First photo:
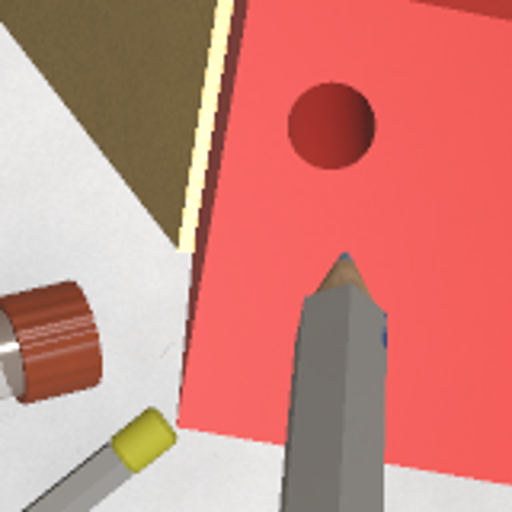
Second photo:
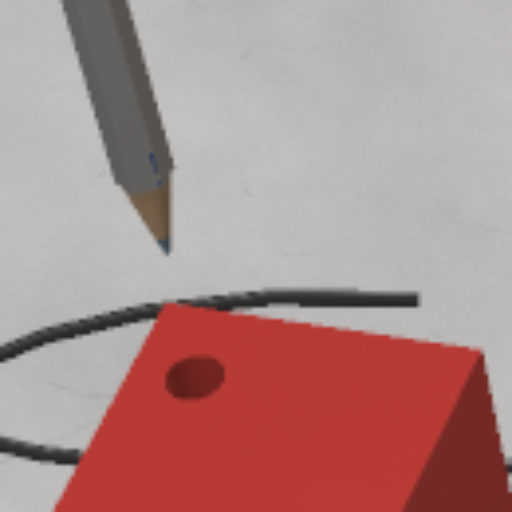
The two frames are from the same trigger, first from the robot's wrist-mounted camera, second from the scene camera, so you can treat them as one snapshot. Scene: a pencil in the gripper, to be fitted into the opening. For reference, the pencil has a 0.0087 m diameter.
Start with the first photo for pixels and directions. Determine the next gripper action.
Tilt the pencil's tail end 2.8° away from the camera, pivoting on its leading end. Shift the pencil 1 mm left. Then slide it straight in.
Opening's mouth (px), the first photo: x=331, y=126
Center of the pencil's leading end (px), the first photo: x=345, y=256
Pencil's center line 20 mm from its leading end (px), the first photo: x=339, y=350
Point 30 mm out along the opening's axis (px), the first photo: x=332, y=260
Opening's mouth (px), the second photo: x=194, y=377
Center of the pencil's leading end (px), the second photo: x=167, y=252
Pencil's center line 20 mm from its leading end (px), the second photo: x=138, y=152
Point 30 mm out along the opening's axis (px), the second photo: x=157, y=241
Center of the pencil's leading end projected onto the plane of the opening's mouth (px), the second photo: x=202, y=380
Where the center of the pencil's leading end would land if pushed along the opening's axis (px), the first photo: x=343, y=131
